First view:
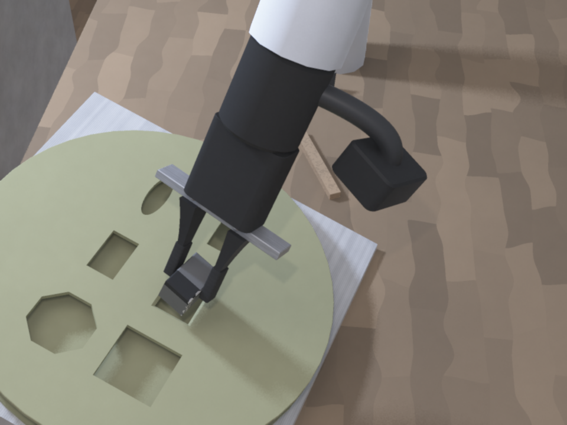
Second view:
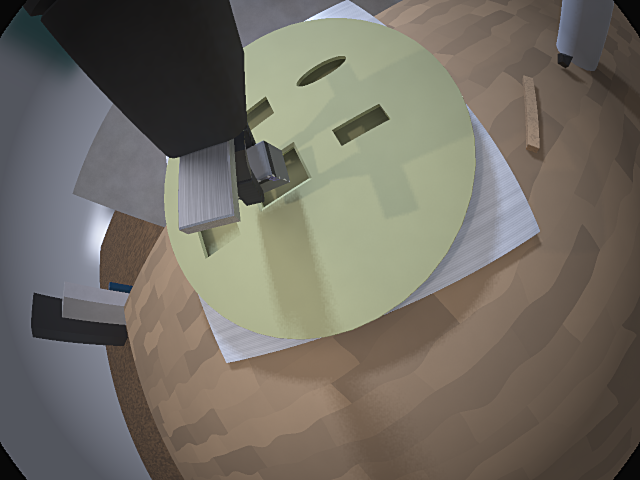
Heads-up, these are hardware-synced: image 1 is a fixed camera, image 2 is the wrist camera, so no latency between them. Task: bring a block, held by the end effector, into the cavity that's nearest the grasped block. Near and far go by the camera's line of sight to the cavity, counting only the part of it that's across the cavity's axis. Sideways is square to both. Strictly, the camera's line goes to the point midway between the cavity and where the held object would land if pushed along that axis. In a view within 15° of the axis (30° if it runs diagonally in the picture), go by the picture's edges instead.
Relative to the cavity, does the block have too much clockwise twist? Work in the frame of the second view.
Yes.
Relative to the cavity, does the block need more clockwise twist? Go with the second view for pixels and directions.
No.
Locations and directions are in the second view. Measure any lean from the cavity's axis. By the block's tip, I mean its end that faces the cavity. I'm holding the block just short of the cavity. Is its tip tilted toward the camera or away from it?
Away from the camera.
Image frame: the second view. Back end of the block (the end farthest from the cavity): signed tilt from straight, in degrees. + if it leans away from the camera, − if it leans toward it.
-5°
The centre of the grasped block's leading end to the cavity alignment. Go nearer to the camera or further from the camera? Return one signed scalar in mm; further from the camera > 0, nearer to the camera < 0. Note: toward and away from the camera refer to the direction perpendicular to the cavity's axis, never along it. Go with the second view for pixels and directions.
-2.1
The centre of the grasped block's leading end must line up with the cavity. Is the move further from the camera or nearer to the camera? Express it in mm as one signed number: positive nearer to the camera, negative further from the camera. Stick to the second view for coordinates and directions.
+2.1
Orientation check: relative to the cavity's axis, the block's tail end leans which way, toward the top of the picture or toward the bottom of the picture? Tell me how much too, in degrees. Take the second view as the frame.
down, 3°
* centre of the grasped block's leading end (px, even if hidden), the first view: [184, 291]
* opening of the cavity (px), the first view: [184, 293]
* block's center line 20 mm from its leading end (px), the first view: [192, 277]
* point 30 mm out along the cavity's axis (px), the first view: [192, 271]
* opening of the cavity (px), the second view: [276, 176]
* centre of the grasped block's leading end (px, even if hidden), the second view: [264, 176]
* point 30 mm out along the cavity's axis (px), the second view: [247, 162]
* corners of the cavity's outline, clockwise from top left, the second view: [249, 176], [292, 145], [308, 177], [261, 207]
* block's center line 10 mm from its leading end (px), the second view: [255, 173]
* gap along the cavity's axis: 9.2 mm
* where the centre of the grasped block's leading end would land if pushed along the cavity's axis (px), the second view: [272, 179]
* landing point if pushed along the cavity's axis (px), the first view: [182, 297]
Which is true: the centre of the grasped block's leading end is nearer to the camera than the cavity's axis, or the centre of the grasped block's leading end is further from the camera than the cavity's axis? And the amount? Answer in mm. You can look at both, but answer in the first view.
nearer, 3.6 mm
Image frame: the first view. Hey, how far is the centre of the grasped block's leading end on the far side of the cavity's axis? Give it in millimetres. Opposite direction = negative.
-3.6
